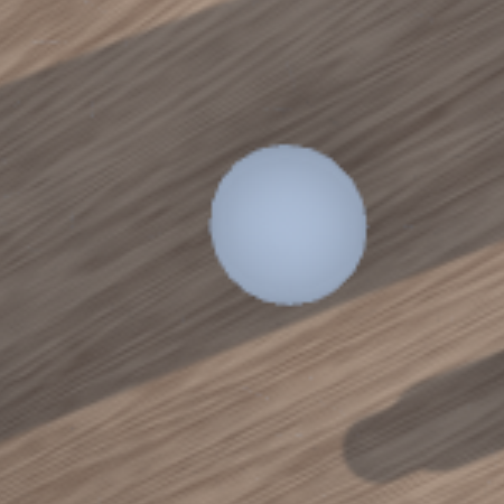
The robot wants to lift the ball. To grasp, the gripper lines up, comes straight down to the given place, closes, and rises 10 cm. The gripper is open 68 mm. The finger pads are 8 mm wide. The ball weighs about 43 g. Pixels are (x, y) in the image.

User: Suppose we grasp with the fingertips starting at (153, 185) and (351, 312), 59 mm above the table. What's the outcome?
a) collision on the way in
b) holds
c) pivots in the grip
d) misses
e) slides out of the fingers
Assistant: d
